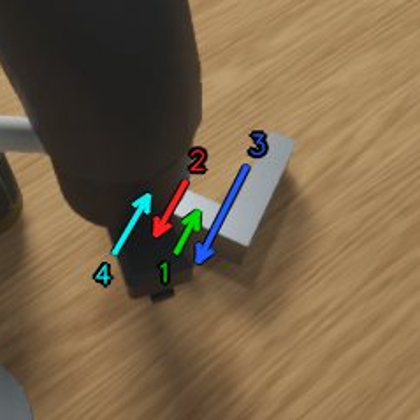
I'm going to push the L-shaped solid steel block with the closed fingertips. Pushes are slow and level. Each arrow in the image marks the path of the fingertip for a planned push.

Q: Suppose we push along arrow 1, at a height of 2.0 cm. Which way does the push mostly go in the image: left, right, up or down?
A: up

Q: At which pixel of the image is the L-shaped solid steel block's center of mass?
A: (225, 204)

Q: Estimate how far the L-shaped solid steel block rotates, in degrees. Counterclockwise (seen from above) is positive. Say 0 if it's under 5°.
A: -9
